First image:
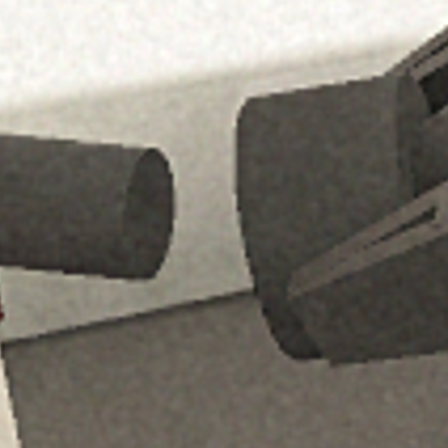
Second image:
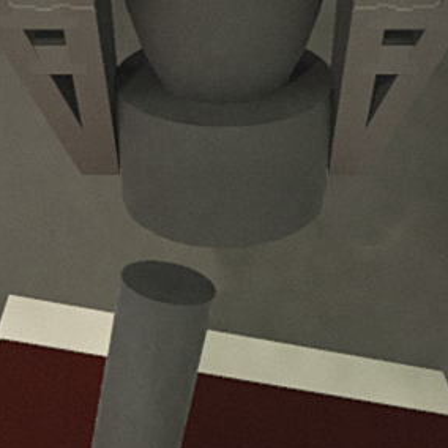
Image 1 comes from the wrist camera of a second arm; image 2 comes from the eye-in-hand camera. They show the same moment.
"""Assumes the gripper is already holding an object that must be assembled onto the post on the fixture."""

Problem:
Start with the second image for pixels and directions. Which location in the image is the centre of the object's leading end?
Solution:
x=223, y=194

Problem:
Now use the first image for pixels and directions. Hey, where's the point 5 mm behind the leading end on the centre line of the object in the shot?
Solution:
x=332, y=220

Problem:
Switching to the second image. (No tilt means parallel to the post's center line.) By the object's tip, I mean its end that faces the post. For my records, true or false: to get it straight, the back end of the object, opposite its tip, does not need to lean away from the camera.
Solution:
False

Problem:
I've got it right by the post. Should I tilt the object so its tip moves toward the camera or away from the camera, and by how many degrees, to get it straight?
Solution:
Tip toward the camera, 10.6°

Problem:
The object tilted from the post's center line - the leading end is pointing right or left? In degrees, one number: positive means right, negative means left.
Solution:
11.4

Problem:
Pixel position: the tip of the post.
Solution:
x=168, y=282

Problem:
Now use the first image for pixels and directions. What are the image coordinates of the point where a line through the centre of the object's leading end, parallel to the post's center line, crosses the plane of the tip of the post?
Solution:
x=128, y=215

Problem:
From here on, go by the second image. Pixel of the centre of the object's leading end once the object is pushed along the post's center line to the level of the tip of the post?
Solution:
x=201, y=296

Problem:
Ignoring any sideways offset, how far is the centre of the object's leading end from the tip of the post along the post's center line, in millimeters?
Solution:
12.8 mm

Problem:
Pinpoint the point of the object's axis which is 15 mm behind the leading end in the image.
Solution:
x=223, y=60

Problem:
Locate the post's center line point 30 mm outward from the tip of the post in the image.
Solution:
x=221, y=20

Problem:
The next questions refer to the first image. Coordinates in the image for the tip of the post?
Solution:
x=149, y=215

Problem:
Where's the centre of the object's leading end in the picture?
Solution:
x=274, y=230

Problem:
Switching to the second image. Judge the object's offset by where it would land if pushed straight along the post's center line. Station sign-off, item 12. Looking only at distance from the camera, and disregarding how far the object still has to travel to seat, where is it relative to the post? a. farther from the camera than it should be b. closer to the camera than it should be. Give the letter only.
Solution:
b

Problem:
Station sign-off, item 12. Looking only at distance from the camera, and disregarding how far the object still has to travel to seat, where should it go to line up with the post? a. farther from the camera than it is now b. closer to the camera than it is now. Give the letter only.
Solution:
a

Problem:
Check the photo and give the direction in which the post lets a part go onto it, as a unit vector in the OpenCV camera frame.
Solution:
[-0.21, 0.80, 0.56]

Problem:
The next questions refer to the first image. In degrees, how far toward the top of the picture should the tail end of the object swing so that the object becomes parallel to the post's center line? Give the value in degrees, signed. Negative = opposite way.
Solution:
-14.6
